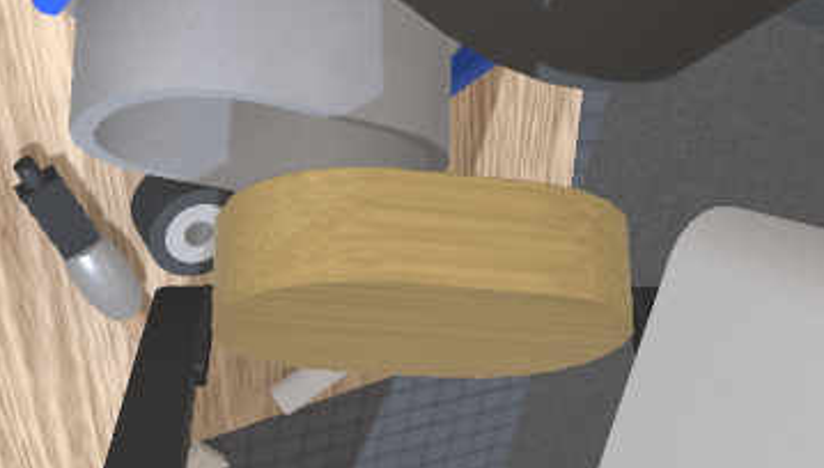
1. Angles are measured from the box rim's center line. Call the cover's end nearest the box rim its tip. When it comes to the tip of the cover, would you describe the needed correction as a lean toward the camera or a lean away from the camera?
Toward

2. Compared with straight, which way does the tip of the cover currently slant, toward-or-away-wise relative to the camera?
Away from the camera

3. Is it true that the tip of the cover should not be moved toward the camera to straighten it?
No

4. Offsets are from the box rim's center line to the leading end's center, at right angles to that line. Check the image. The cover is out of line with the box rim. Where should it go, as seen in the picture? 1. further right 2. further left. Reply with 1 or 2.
2

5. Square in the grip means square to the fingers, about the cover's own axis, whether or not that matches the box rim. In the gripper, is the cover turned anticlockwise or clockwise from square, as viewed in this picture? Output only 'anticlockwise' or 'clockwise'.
clockwise

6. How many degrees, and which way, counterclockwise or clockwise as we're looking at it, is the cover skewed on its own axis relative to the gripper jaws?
12 degrees clockwise

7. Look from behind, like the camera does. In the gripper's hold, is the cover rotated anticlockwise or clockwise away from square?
It's rotated clockwise by 12 degrees.

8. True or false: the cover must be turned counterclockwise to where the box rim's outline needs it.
False

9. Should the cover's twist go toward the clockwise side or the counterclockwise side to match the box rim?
clockwise
